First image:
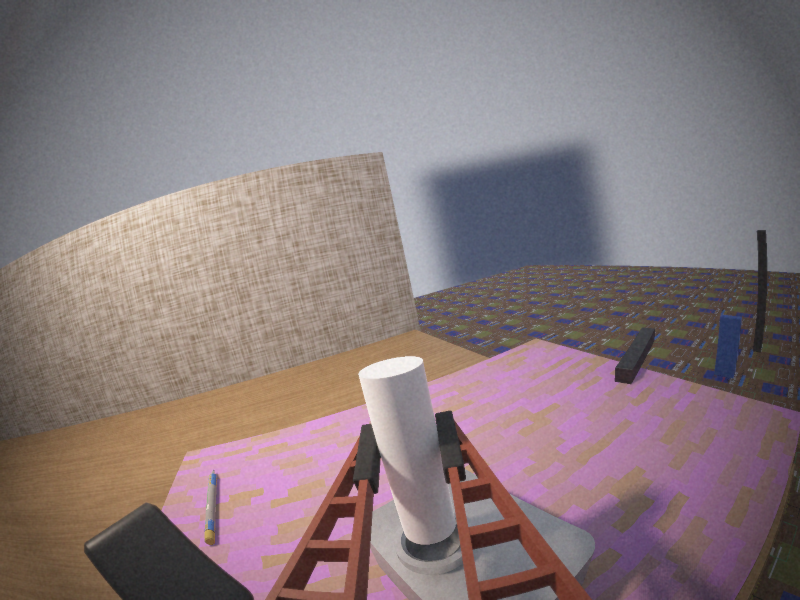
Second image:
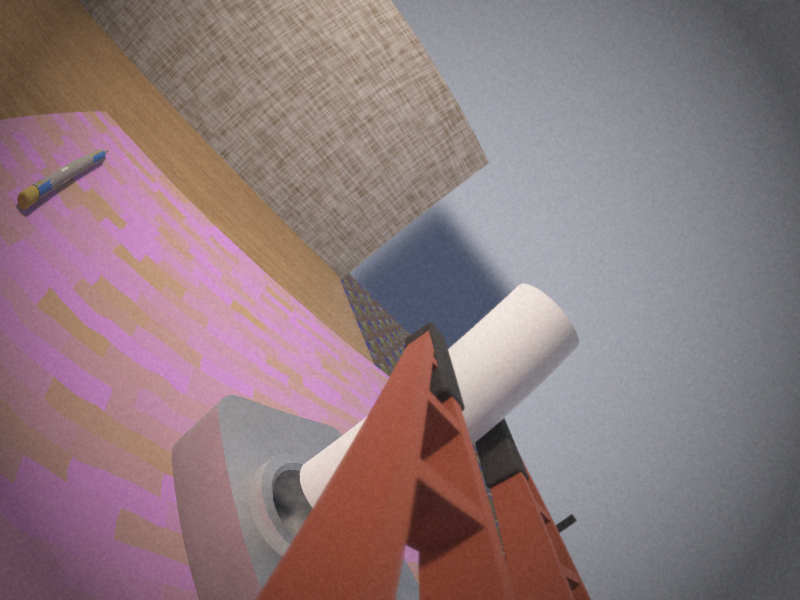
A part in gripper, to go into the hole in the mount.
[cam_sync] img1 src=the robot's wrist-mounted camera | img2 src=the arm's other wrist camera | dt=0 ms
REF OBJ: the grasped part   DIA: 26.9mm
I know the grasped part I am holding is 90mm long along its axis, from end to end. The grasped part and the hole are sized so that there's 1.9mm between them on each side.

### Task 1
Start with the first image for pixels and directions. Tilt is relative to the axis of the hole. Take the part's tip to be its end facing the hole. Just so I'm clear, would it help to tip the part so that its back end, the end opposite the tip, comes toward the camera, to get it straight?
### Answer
Yes
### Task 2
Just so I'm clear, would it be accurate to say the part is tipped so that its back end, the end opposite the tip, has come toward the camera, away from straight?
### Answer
No
